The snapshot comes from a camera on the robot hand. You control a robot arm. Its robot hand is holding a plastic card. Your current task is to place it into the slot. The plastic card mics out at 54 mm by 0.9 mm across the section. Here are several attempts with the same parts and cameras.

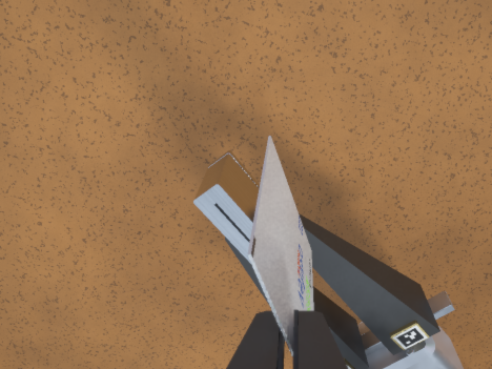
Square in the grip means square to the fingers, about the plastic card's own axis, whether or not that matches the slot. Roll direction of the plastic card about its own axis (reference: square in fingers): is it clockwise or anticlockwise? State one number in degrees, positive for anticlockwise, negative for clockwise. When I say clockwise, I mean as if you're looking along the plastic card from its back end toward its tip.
17
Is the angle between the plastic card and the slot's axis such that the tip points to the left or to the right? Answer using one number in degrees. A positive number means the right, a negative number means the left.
0
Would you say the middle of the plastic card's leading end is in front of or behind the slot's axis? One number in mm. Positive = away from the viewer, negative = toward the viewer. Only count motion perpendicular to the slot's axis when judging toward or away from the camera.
-27.8
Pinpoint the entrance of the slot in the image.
(256, 248)

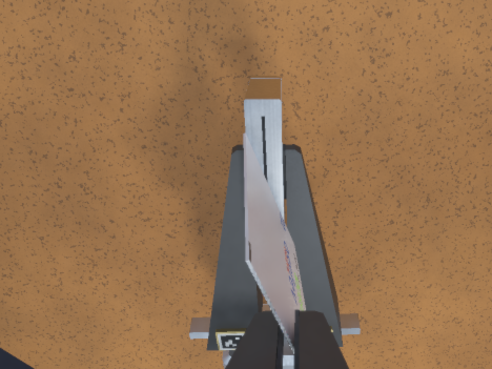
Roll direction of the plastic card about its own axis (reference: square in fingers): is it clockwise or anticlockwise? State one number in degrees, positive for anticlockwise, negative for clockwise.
19
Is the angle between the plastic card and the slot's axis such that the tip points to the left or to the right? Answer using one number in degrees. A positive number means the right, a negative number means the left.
-4
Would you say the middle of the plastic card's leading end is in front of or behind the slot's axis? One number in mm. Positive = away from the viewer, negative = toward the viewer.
2.8
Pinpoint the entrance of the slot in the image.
(265, 182)

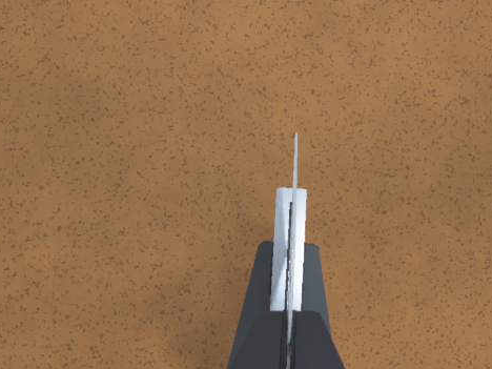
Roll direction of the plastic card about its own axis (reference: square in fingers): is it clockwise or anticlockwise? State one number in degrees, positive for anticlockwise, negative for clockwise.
-3
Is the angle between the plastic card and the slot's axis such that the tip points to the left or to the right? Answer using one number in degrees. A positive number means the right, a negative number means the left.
1
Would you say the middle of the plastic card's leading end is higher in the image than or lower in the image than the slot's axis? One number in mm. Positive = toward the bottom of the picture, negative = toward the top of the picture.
-24.8
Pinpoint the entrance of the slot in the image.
(288, 260)

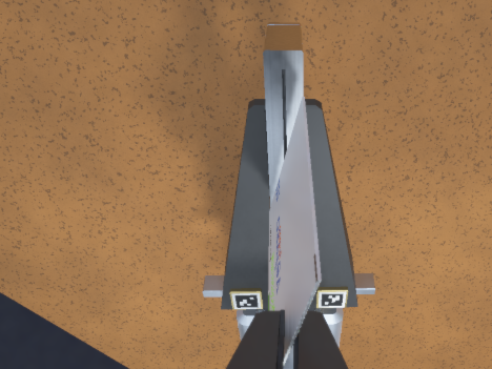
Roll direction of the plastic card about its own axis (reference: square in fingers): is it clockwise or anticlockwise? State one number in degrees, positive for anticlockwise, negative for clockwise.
-15
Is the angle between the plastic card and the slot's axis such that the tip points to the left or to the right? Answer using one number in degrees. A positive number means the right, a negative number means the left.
-1
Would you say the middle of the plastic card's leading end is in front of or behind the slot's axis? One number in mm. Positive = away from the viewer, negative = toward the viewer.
5.5
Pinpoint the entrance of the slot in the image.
(285, 140)

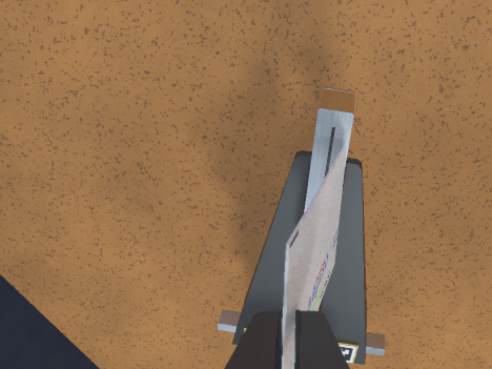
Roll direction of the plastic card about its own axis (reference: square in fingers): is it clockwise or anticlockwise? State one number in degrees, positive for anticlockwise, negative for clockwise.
-3
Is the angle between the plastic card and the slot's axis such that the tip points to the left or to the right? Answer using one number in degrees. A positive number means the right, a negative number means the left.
8
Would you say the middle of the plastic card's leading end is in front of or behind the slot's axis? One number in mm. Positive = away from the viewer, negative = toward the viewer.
4.2
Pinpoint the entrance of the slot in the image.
(323, 191)

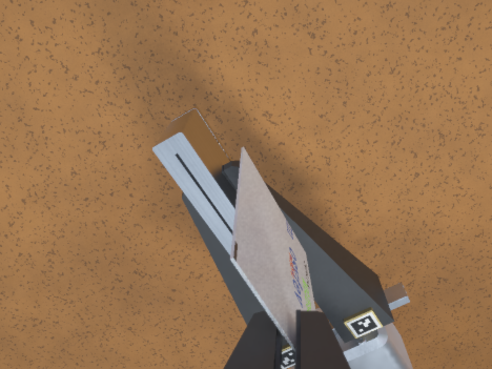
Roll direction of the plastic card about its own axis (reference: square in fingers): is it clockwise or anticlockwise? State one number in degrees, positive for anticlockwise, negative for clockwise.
27
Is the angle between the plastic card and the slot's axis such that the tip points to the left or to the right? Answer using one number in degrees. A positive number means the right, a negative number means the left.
-2
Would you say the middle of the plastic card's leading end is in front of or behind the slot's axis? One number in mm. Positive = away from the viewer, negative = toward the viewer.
-7.6
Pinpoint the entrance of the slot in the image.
(215, 209)

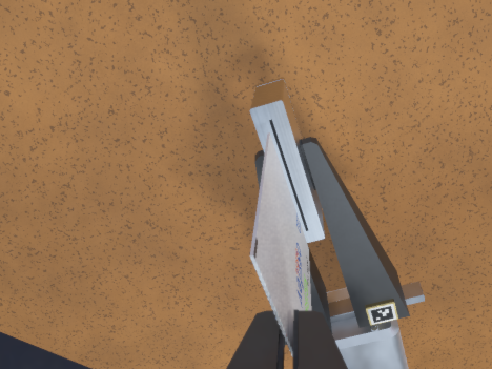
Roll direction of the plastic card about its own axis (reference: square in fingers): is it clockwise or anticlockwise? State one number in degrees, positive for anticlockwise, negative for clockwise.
16
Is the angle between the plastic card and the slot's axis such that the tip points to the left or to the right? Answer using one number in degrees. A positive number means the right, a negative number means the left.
0
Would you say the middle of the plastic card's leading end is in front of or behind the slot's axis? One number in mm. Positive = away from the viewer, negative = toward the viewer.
0.0
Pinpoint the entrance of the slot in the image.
(290, 179)

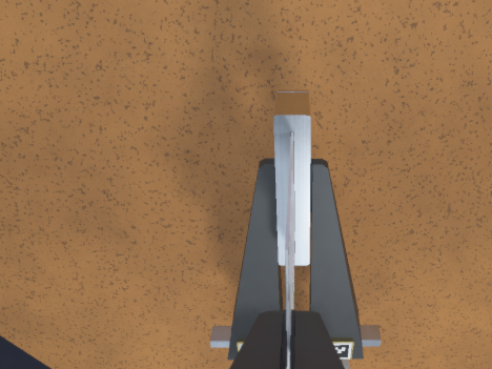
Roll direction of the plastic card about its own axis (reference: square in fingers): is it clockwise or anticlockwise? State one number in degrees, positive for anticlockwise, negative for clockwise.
0
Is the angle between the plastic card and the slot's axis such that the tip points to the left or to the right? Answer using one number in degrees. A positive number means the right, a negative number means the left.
0
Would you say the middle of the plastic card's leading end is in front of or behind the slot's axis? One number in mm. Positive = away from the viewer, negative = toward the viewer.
0.0
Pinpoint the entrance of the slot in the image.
(293, 197)
